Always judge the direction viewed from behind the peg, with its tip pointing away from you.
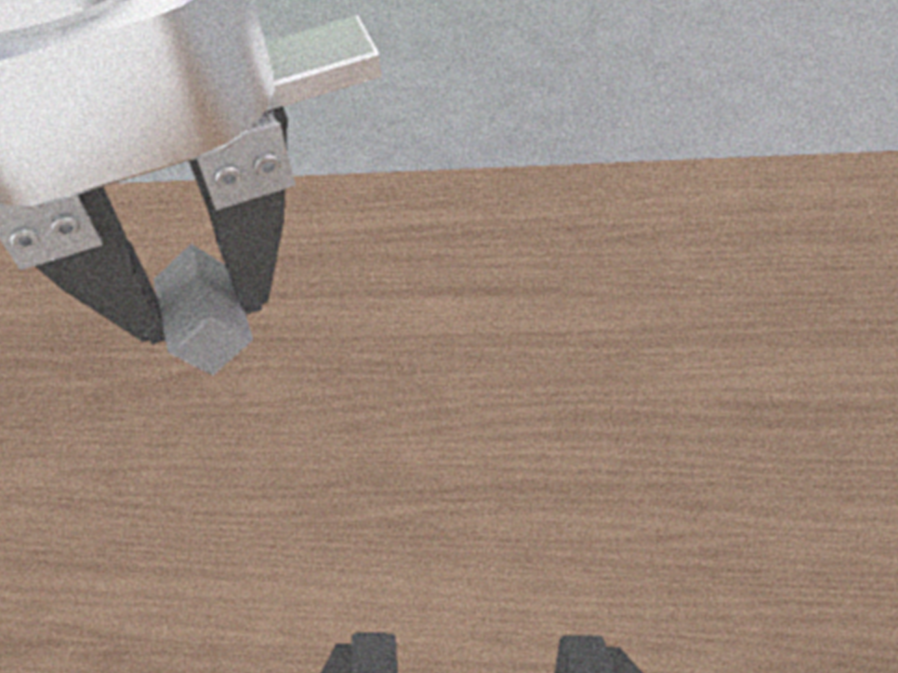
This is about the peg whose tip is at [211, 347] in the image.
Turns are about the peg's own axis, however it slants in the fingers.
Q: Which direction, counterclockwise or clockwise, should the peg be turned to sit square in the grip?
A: Counterclockwise
